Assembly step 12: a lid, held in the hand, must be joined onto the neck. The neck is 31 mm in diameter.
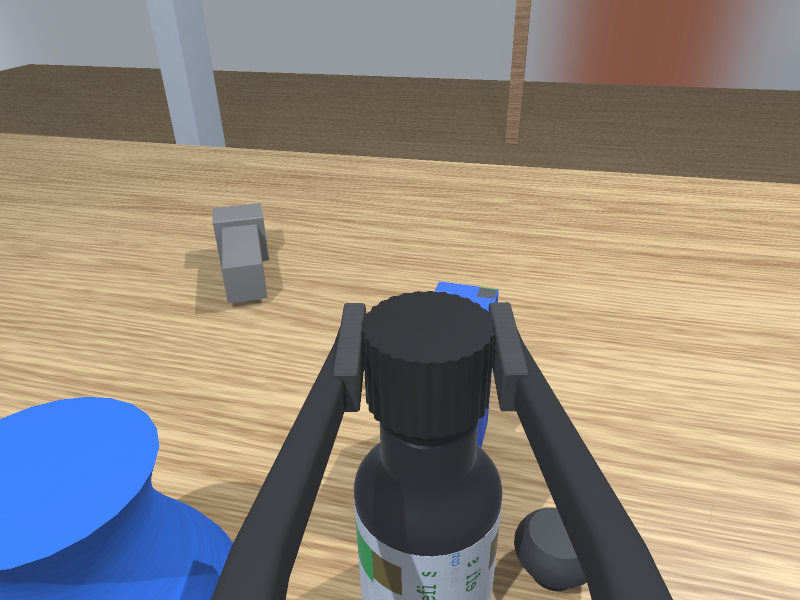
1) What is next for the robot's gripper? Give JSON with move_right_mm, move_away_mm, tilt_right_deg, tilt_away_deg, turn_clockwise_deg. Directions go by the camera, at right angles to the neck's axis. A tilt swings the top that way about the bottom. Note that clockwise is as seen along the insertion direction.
{"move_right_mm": 0.5, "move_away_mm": 0.0, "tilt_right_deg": 0, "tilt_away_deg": 0, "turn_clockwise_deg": 0}
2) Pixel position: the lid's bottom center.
(427, 395)
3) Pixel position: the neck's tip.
(428, 412)
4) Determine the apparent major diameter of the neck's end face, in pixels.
95
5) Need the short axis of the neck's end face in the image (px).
64
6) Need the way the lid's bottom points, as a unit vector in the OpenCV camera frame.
[0.01, 0.86, 0.52]
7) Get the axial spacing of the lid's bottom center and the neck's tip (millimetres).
7
